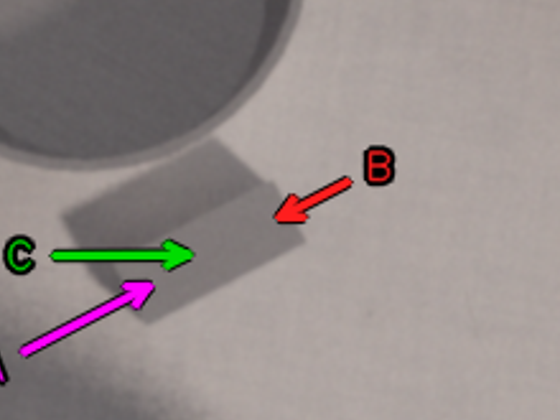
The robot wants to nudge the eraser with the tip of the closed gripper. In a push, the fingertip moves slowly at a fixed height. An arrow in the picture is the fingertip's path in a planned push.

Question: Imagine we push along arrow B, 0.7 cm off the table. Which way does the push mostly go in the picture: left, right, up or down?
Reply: left

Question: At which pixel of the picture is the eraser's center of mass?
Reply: (210, 254)

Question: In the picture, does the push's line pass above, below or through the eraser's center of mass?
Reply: Through it

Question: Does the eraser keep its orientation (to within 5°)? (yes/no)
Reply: yes
